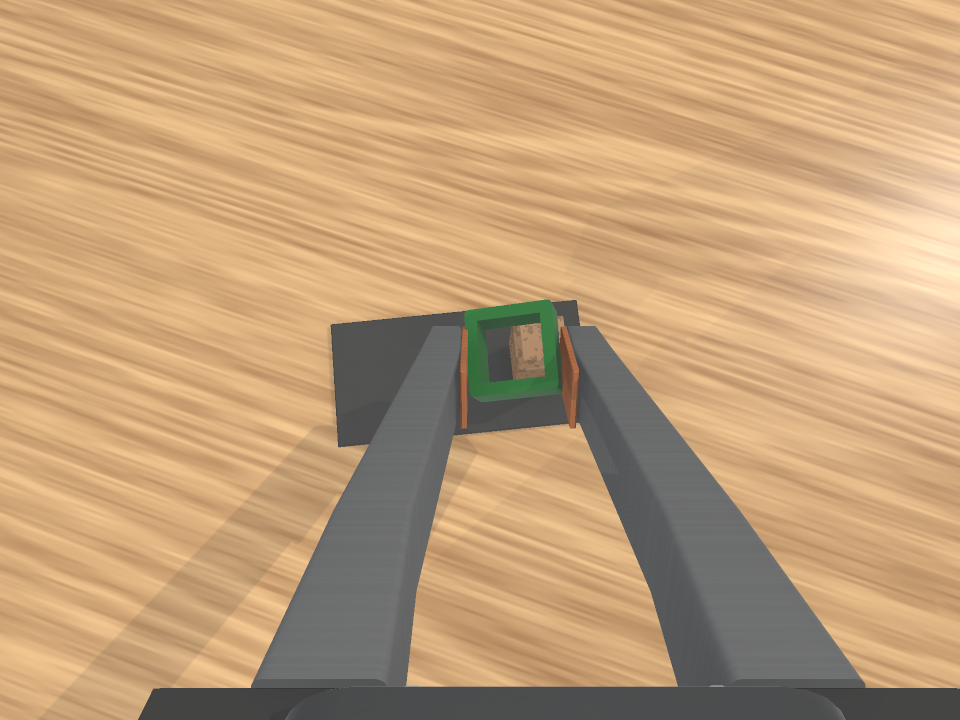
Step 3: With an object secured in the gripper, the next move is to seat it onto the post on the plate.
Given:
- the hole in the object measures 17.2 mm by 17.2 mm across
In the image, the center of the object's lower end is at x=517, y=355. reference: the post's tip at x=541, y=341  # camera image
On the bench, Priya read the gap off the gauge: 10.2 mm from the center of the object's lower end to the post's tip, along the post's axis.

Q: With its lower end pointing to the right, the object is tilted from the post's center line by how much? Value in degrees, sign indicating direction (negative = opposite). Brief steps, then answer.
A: Lower end at x=517, y=355
10 mm back along its center line: x=510, y=348
If it were straight, that would be at x=519, y=347
The difference has a component of 8.9 px to the left
At about 3.78 px/mm, that's 8.9 / 3.78 = 2.4 mm
Its rear end leans asin(2.4 / 10) = 14° that way, so its lower end points to the right
Final answer: 14
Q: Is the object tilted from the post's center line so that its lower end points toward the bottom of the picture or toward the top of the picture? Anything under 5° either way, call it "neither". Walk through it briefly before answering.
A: Lower end at x=517, y=355
10 mm back along its center line: x=510, y=348
If it were straight, that would be at x=519, y=347
The difference has a component of 0.3 px toward the bottom of the picture
At about 3.68 px/mm, that's 0.3 / 3.68 = 0.1 mm
Its rear end leans asin(0.1 / 10) = 1° that way, so its lower end points toward the top of the picture
Final answer: neither
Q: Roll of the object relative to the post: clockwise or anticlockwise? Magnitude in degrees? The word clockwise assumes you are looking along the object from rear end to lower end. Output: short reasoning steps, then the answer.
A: Across its lower end, its midline runs from x=476, y=360 to x=560, y=350
Matched to the post, that would run from x=476, y=362 to x=560, y=349
So it's rolled about 2° clockwise
Final answer: 2° clockwise
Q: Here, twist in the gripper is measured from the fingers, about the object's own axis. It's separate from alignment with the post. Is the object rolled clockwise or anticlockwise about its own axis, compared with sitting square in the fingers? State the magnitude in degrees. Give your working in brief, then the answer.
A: Across its lower end, its midline runs from x=476, y=360 to x=560, y=350
Square in the fingers, that would run from x=476, y=358 to x=560, y=353
So it's rolled about 4° anticlockwise
Final answer: 4° anticlockwise
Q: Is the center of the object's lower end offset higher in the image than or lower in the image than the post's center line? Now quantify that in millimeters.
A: 6.6 mm lower
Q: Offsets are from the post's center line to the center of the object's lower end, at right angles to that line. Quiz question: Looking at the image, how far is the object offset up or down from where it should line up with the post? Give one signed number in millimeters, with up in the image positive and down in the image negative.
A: -6.6 mm
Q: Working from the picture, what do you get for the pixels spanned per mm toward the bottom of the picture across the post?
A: 3.3
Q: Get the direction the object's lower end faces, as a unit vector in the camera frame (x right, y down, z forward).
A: [0.24, 0.20, 0.95]
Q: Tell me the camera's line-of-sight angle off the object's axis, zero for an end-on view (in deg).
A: 16
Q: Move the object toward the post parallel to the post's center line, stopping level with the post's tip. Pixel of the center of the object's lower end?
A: x=516, y=363
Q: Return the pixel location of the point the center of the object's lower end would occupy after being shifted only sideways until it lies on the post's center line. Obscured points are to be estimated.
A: x=543, y=332
